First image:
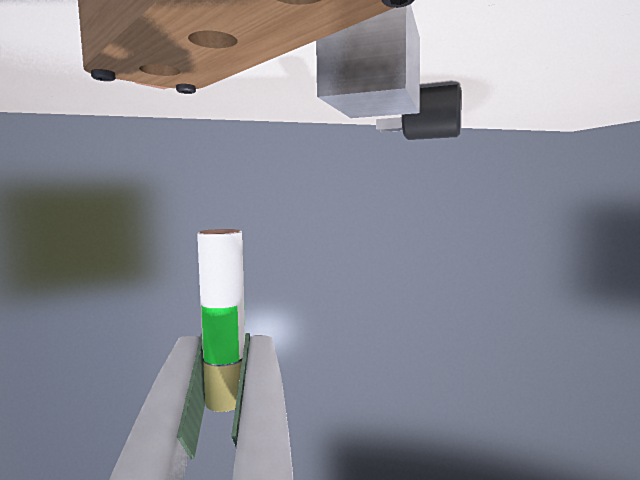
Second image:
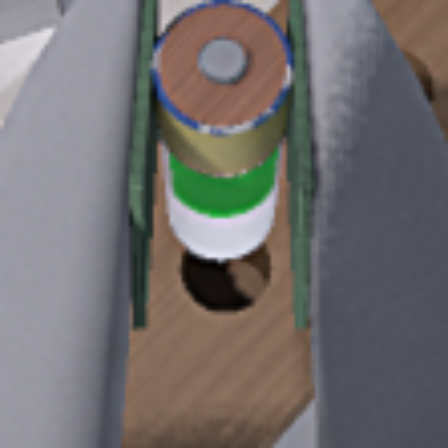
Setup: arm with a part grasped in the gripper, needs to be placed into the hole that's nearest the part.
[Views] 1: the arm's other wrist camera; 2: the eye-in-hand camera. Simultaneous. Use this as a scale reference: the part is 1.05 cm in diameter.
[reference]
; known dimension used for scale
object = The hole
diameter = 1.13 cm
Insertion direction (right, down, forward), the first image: [-0.02, -0.99, -0.12]
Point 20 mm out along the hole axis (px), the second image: (224, 232)
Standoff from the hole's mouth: 4.50 cm
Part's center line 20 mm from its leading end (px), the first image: (222, 311)
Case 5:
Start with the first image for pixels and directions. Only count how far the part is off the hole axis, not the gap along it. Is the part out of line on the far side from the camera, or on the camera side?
On the camera side, 2.8 mm.
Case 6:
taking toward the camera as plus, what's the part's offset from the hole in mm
+2.8 mm
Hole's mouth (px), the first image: (213, 39)
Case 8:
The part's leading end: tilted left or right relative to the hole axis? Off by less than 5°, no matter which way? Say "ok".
ok
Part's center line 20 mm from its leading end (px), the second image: (222, 152)
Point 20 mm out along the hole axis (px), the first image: (217, 126)
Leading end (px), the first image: (219, 230)
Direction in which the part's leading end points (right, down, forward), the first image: [-0.01, -0.99, -0.13]
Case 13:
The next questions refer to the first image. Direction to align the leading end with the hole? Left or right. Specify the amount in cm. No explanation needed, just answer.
0.05 cm right
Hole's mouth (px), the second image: (225, 267)
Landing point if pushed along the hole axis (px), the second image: (224, 291)
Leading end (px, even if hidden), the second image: (221, 207)
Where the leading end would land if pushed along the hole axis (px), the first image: (210, 35)
